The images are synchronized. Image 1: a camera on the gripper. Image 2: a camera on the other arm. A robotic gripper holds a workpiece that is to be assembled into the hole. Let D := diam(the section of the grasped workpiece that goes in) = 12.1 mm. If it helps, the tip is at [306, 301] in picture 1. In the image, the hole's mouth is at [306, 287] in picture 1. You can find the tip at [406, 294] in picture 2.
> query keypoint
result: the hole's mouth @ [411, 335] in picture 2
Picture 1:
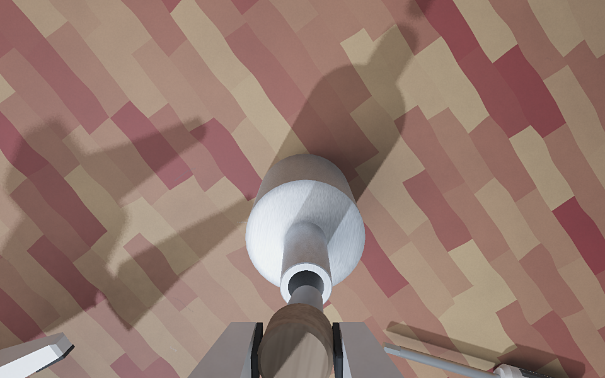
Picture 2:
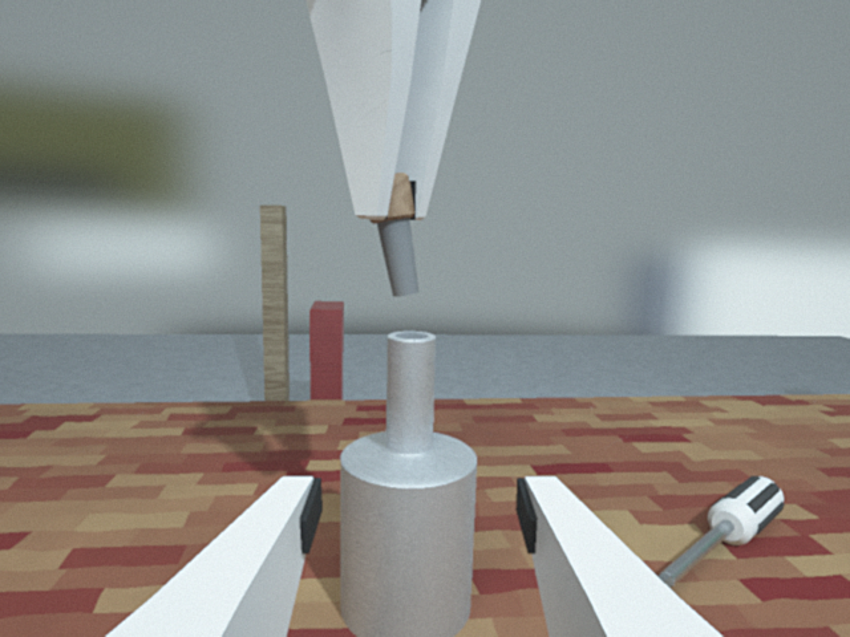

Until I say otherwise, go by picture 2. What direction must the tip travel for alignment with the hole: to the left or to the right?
Right

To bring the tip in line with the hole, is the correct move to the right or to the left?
Right

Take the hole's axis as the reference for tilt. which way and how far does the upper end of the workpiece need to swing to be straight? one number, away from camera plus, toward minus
-2.0°

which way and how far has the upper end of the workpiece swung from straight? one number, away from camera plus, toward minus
+2.0°

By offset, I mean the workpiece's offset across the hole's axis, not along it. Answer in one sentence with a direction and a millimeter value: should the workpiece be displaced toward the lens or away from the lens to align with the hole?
It should be displaced 1.6 mm toward the lens.

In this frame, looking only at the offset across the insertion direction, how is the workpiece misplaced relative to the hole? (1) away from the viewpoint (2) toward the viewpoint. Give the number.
1

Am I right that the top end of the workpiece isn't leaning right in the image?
Yes

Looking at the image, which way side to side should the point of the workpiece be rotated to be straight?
Left
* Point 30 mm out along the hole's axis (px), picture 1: [306, 334]
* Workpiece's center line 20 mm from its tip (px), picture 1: [302, 323]
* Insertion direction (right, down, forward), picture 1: [0.00, -0.25, 0.97]
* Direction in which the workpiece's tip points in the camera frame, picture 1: [0.07, -0.07, 1.00]
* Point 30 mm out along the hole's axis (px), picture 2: [413, 256]
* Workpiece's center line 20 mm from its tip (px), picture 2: [396, 241]
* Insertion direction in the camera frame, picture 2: [-0.03, 0.98, 0.17]
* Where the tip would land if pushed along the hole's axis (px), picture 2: [405, 334]
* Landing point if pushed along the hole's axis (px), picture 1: [306, 279]

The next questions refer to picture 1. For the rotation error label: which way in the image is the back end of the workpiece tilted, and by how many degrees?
Left, 3.9°
